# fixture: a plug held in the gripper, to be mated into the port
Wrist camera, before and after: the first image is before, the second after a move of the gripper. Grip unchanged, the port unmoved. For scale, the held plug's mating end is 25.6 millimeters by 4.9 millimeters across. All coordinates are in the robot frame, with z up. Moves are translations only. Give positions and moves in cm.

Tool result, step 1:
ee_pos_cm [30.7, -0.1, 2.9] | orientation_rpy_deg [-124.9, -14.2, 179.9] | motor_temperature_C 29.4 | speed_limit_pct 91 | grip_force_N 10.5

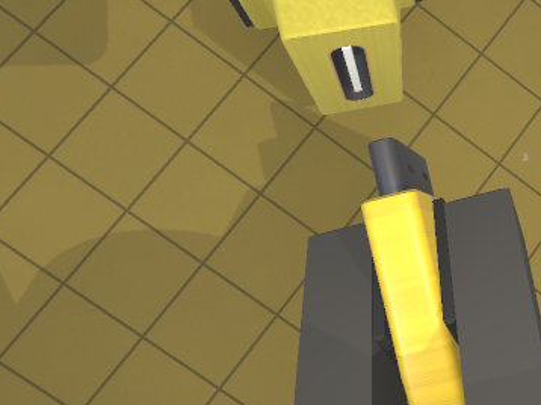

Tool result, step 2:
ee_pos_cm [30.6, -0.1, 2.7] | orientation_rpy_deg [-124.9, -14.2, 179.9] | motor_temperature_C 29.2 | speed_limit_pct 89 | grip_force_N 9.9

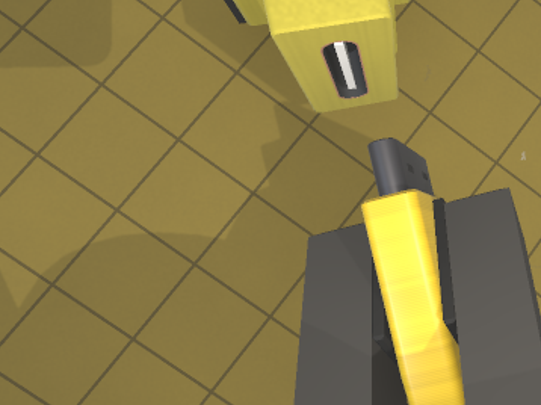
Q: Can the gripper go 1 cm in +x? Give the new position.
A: [31.6, -0.1, 2.7]
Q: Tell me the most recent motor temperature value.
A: 29.2 C
